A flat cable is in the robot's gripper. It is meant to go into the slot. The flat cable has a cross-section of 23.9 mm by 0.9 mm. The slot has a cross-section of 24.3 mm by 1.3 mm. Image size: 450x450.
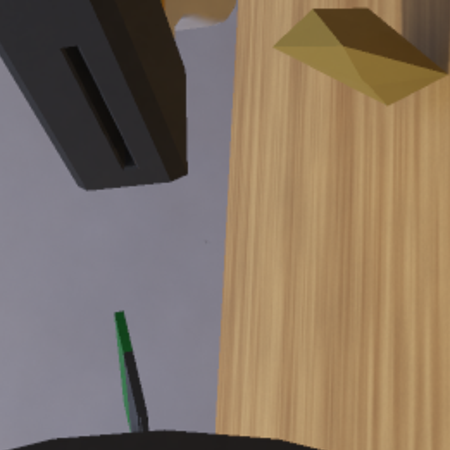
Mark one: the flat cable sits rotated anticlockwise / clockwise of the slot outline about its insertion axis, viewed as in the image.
clockwise
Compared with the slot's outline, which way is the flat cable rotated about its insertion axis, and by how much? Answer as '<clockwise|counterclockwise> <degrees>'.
clockwise 12
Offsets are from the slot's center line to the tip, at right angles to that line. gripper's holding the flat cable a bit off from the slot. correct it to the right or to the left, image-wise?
to the left
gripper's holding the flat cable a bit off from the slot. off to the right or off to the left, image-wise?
to the right
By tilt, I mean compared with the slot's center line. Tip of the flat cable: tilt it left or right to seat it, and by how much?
Right by 12°
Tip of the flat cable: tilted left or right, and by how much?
Left by 12°
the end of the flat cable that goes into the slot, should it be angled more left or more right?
right
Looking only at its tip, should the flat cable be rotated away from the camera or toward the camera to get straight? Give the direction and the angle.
Toward the camera, 3°
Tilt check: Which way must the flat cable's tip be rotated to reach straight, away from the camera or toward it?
The tip must be rotated 3° toward the camera.
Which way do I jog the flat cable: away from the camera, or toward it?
toward
